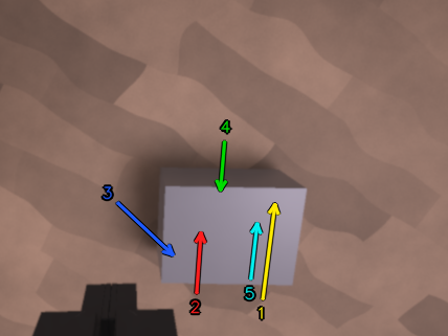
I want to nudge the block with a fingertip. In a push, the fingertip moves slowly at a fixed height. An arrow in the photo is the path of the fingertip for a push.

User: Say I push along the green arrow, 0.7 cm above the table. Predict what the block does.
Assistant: It slides along with almost no turn.
